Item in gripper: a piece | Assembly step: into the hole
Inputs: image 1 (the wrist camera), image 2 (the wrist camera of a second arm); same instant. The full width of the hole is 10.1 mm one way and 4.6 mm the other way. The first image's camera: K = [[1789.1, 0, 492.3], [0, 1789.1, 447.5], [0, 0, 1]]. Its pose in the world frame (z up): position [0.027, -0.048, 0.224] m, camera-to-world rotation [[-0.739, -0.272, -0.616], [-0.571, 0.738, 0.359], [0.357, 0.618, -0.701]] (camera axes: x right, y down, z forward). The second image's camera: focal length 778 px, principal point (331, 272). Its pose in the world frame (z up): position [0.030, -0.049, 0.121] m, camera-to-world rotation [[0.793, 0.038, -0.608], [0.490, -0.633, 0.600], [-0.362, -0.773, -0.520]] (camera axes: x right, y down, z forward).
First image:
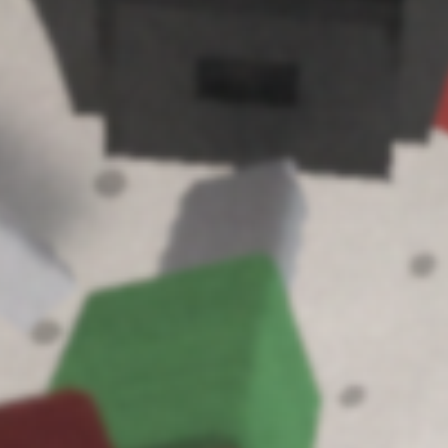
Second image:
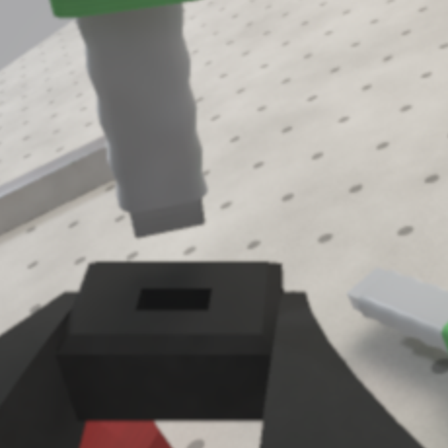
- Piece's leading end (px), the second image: (168, 222)
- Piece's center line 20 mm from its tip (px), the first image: (224, 277)
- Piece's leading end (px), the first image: (248, 189)
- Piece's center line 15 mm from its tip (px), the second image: (151, 131)

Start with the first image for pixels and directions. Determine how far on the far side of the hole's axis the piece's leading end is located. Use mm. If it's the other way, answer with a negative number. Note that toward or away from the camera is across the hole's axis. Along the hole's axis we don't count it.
+7.6

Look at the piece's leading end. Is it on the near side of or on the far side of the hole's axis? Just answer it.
Far side

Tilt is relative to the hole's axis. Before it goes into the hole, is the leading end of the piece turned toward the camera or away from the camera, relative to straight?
away

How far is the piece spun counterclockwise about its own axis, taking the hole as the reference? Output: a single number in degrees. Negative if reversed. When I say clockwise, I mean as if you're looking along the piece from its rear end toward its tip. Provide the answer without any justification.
+19

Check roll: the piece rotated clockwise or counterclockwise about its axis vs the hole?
Counterclockwise
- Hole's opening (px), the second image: (174, 299)
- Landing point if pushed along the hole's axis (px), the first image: (256, 159)
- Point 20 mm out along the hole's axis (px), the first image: (223, 163)
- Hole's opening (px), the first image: (247, 82)
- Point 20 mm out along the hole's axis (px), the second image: (152, 180)
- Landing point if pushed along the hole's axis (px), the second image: (174, 262)

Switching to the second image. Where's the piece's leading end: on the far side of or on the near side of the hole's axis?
Far side

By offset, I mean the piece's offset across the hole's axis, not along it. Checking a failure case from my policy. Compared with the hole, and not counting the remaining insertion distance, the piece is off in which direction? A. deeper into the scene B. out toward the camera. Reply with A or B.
A
